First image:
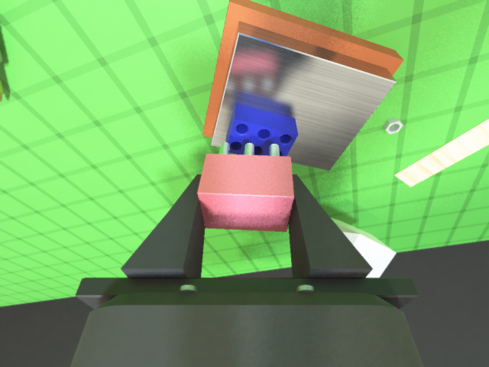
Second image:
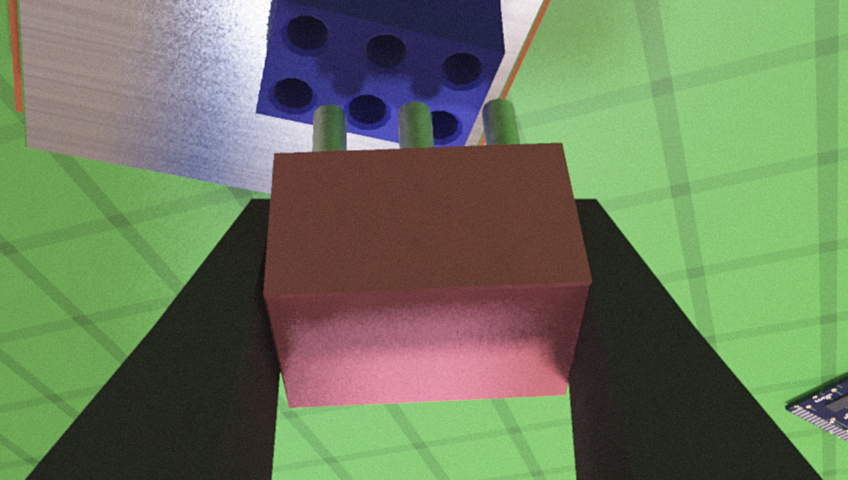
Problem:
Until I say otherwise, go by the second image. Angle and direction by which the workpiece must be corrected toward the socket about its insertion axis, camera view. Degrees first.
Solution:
16° clockwise
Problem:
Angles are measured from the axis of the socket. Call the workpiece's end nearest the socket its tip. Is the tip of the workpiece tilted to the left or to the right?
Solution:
The tip is tilted to the left.
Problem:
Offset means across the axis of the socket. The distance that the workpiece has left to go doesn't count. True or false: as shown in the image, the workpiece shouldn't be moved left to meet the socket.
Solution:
False
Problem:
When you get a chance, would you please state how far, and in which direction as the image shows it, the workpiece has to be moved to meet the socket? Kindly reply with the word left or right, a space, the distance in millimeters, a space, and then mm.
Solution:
left 6.1 mm
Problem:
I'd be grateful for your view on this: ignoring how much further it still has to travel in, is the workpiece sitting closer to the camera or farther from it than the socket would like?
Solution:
farther
